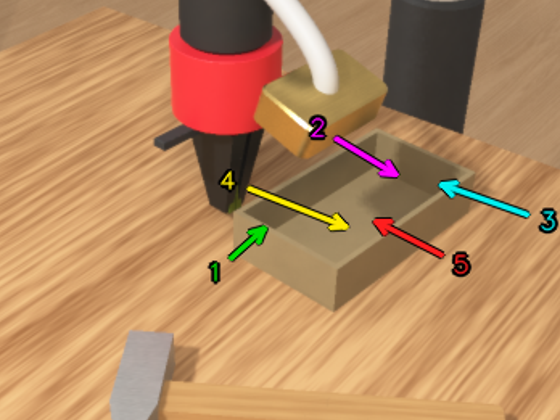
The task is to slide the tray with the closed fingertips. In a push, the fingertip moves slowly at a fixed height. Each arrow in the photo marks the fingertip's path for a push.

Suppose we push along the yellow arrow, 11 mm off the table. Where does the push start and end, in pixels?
From (249, 188) to (345, 226)

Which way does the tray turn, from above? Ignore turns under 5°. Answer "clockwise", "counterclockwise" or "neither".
counterclockwise
